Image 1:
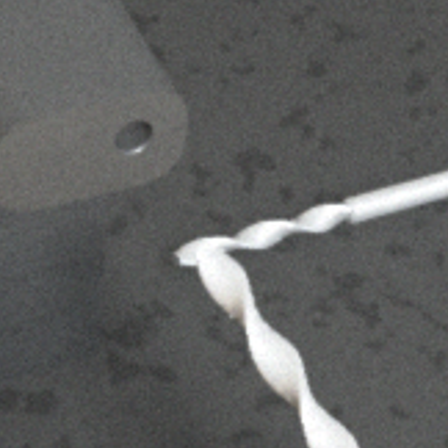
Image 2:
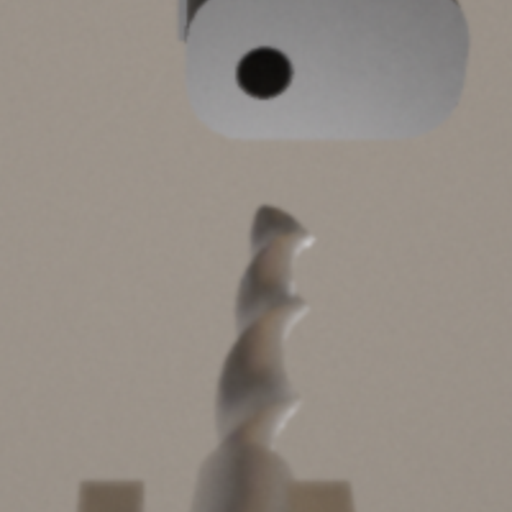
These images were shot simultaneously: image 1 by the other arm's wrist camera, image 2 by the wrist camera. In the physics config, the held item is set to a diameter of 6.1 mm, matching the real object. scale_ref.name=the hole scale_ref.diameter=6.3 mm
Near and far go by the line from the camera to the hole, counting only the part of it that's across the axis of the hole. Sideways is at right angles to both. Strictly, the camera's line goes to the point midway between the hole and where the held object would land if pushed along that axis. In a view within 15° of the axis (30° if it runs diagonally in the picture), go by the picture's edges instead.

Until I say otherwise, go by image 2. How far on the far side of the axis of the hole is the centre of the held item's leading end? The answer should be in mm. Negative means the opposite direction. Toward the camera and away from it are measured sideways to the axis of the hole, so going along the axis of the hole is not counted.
2.5

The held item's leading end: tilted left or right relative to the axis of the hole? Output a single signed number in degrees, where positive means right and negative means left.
6

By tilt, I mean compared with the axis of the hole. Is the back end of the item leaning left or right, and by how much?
Left, 6°

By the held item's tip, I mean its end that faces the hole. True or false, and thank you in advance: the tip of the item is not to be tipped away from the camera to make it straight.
True

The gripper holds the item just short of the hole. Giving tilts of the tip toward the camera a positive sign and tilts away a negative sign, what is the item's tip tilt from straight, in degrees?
-12°
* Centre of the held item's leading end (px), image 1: [208, 253]
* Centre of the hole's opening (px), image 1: [134, 137]
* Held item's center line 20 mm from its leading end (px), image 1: [277, 360]
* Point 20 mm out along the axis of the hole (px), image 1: [182, 220]
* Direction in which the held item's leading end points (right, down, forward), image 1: [-0.47, -0.75, 0.46]
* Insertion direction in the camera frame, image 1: [-0.37, -0.67, 0.65]
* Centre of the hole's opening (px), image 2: [264, 73]
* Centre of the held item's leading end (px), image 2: [283, 225]
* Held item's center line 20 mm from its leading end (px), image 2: [270, 315]
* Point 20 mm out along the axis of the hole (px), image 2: [275, 154]
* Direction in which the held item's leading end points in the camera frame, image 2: [0.13, -0.34, 0.93]
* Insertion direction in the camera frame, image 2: [0.00, -0.51, 0.86]
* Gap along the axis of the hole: 29.9 mm
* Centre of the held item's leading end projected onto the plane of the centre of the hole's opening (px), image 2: [265, 92]
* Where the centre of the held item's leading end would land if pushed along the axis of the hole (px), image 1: [133, 126]

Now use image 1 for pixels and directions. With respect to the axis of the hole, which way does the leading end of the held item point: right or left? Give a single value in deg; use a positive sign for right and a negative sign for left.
-2

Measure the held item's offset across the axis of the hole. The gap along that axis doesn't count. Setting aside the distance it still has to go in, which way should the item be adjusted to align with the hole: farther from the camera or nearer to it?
Farther

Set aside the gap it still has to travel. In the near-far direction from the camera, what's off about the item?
It's too near the camera.
